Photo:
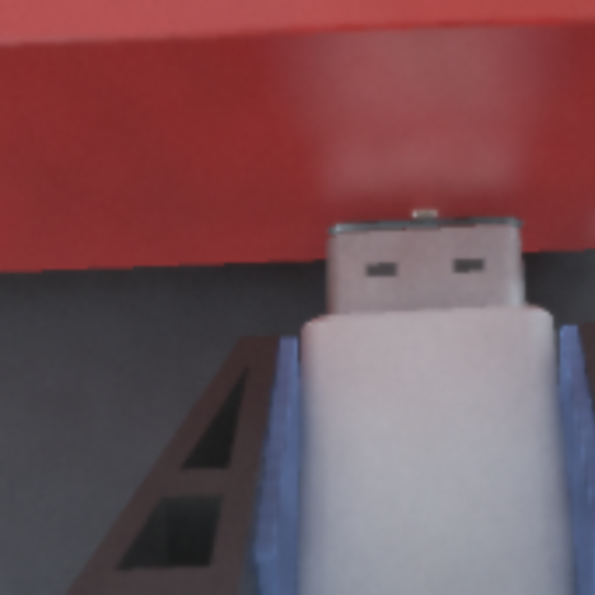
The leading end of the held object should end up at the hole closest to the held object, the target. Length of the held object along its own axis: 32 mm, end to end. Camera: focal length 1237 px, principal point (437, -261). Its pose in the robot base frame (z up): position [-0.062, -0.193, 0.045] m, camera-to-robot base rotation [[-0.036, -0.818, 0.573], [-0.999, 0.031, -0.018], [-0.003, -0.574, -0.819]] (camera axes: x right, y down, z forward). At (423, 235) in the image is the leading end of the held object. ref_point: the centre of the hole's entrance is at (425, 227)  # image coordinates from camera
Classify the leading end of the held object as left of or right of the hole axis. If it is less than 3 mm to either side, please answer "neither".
neither
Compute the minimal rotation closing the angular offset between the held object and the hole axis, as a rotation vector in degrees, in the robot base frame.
[0, -3, -1]
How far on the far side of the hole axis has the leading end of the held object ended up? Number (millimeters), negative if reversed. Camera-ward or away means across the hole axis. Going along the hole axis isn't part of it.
-5
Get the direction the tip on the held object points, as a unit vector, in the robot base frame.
[1.00, 0.01, -0.05]
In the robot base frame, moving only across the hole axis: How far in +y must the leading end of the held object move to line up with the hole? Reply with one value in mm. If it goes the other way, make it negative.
0
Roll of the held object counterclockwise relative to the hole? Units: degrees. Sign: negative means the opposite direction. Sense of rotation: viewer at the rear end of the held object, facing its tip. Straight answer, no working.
0
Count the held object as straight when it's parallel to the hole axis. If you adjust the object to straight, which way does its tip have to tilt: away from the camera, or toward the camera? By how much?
Toward the camera, 3 degrees
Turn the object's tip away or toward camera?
toward
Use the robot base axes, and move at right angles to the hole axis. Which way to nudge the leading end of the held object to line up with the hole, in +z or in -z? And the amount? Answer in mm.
5 mm -z
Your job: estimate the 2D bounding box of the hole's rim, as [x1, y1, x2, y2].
[332, 217, 518, 236]
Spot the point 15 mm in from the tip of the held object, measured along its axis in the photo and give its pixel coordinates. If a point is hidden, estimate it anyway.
(430, 407)
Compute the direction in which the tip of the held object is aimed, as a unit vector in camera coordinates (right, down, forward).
[-0.05, -0.79, 0.61]
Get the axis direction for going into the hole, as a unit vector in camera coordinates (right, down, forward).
[-0.04, -0.82, 0.57]
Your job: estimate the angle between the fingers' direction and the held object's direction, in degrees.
35
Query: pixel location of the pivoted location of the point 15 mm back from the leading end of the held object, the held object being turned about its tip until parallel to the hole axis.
(428, 408)
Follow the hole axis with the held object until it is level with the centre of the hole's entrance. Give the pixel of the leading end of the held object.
(423, 214)
